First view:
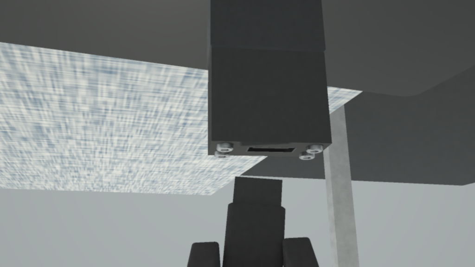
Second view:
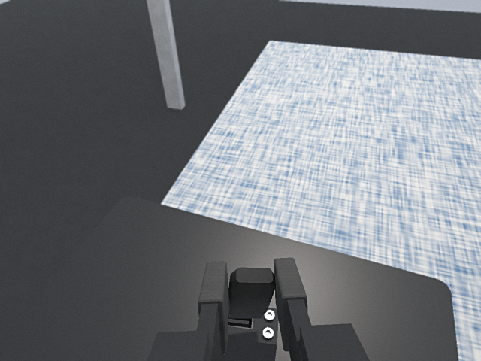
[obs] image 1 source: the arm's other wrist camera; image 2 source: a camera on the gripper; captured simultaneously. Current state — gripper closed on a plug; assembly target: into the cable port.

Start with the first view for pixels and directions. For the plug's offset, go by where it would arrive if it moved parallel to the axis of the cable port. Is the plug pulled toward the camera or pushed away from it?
pulled
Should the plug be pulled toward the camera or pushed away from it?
pushed
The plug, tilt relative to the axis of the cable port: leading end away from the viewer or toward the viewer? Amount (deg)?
5° away
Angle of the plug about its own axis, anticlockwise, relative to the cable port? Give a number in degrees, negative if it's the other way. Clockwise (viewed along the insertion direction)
9
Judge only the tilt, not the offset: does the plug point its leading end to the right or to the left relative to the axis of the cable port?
right
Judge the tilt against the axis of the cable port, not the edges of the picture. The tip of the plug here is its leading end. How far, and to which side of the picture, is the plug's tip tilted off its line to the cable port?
6° to the right
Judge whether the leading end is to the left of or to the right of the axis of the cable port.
left
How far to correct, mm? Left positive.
-5 mm
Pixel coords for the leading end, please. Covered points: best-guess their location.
[258, 180]
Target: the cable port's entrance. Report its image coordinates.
[270, 149]
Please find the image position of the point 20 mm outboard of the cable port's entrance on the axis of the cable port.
[273, 199]
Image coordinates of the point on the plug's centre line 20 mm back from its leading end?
[255, 231]
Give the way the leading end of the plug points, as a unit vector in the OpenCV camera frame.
[0.08, -0.92, 0.38]
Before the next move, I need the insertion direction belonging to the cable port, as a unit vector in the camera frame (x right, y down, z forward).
[-0.02, -0.95, 0.30]
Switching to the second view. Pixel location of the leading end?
[245, 312]
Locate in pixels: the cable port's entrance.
[236, 320]
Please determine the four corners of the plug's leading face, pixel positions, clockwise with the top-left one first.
[229, 307], [260, 307], [261, 318], [229, 318]
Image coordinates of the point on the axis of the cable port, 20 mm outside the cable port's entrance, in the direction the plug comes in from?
[235, 304]
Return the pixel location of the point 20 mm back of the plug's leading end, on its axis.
[248, 298]
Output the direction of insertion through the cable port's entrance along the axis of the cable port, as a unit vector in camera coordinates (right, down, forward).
[0.02, 0.73, 0.68]
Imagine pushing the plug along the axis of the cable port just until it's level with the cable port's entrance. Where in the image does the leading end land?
[245, 322]
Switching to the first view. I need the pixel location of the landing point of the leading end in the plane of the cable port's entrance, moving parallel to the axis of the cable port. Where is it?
[257, 149]
